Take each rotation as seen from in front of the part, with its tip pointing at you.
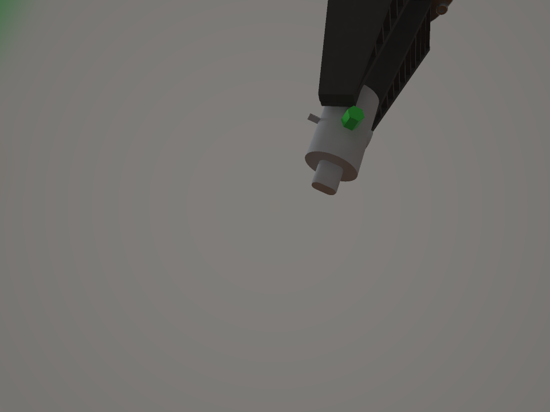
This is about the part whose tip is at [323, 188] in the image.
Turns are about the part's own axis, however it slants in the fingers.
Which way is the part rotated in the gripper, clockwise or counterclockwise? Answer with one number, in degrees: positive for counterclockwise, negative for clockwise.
-31

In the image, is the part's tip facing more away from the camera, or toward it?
Toward
